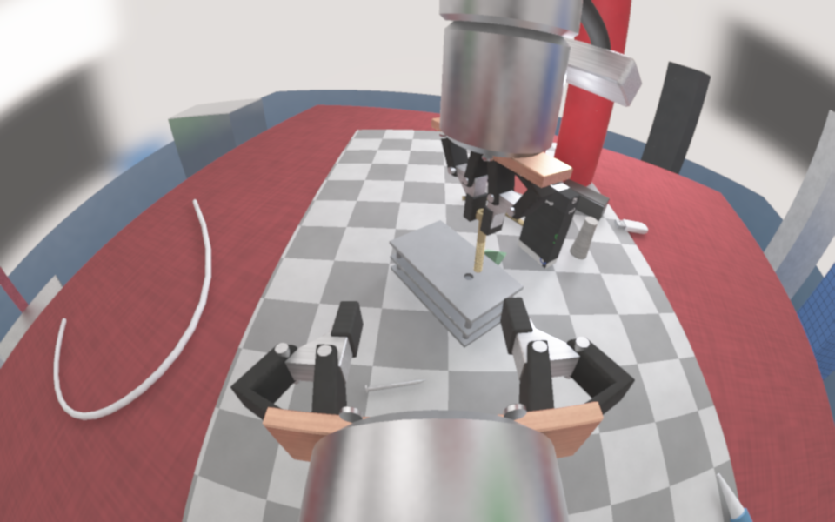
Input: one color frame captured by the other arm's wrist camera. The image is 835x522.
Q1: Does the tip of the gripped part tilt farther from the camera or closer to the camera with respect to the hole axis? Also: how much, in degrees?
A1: closer, 7 degrees
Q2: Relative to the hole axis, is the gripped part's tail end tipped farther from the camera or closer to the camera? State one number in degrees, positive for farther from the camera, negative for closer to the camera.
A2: 7
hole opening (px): x=468, y=276
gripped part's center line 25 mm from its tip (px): x=481, y=238
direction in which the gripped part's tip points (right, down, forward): [0.01, 0.82, 0.57]
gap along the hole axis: 6.9 mm
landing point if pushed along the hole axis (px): x=476, y=277
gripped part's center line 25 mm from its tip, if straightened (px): x=483, y=241
